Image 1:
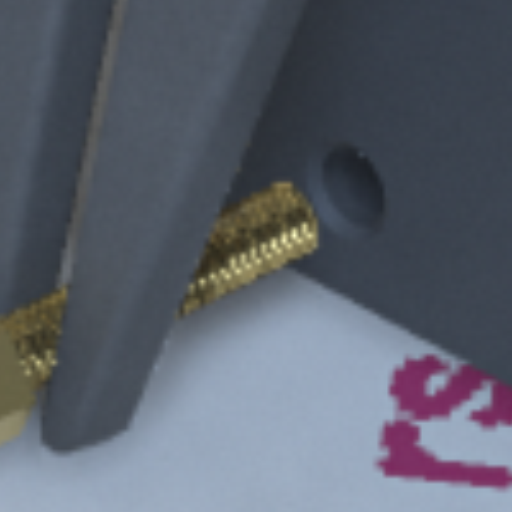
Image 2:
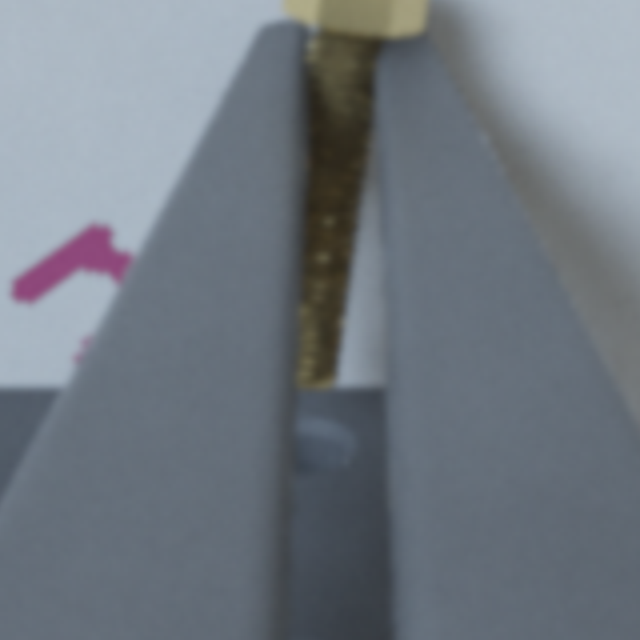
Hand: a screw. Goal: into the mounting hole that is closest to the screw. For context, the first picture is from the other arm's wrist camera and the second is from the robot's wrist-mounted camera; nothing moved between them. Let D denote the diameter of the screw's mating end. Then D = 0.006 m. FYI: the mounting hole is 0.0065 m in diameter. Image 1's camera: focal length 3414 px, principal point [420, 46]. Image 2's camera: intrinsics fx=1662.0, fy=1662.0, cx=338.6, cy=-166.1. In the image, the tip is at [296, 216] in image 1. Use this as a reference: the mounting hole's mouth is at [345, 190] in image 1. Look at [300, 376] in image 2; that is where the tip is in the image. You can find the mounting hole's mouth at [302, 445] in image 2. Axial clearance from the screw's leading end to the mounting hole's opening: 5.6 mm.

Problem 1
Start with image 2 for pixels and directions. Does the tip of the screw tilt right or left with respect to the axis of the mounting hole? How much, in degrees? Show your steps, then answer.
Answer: Tip at [300, 376]
20 mm back along its center line: [337, 116]
If it were straight, that would be at [299, 123]
The difference has a component of 38.7 px right
At about 13.39 px/mm, that's 38.7 / 13.39 = 2.9 mm
Its back end leans asin(2.9 / 20) = 8° that way, so its tip points left
Answer: 8 degrees left

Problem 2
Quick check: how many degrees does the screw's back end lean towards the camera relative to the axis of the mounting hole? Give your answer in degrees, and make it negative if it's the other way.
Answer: -7

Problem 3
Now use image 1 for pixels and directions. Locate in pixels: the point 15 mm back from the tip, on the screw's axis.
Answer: [133, 296]

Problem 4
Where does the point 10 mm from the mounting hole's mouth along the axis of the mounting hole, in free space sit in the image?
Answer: [253, 235]

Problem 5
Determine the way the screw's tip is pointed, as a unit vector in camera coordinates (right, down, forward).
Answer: [0.77, -0.36, 0.53]

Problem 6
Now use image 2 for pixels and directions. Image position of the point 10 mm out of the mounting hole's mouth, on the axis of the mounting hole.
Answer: [302, 322]

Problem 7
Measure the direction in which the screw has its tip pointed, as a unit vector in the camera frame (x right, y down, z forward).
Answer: [-0.14, 0.99, 0.03]

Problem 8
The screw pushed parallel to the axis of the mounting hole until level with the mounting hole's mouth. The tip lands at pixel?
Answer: [300, 445]

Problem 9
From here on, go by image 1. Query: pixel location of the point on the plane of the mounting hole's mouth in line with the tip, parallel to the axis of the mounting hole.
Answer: [346, 191]
